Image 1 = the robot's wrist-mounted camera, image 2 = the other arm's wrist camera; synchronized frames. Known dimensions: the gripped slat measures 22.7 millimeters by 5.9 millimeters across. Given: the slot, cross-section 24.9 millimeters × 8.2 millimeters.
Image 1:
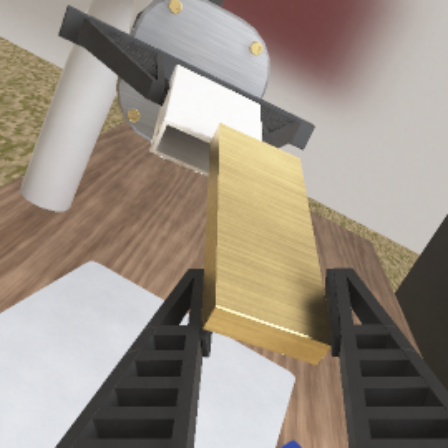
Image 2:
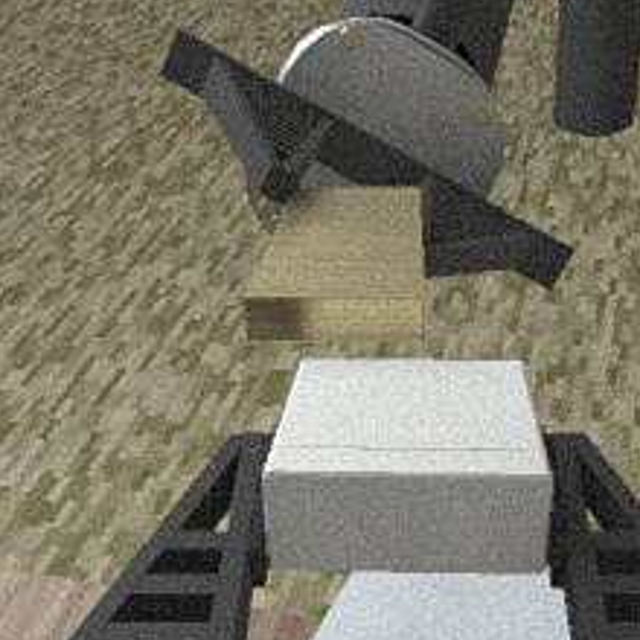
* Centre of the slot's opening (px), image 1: (206, 157)
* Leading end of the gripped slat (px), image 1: (255, 150)
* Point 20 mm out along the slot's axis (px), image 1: (201, 200)
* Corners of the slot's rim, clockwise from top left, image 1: (167, 124), (255, 163), (241, 187), (155, 150)
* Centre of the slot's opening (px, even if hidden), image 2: (411, 400)
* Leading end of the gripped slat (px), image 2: (335, 319)
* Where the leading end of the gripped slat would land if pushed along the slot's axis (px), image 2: (332, 327)
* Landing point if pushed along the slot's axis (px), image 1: (255, 143)
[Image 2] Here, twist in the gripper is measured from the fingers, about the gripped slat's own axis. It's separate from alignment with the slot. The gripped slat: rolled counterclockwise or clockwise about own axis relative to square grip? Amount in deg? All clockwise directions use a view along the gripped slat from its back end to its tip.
Clockwise, 28°
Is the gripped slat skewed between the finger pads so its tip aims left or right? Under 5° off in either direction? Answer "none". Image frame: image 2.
none
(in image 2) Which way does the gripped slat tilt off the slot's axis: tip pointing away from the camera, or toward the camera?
Away
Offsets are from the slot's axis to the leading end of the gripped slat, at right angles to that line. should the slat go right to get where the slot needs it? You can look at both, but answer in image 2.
yes
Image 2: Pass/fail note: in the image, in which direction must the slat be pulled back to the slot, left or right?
Right
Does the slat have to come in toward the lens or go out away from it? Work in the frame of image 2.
out
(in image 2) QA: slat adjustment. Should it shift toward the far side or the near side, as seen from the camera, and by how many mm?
Far side, 8 mm
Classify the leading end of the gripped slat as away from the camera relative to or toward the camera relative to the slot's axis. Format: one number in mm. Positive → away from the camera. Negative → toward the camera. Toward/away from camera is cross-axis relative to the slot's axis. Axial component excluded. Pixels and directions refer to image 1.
-5
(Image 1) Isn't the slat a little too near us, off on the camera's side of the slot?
Yes
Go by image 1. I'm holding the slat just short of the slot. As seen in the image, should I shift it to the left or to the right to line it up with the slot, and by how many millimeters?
To the left, 13 mm
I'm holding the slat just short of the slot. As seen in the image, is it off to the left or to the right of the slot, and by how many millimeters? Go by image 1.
To the right, 13 mm
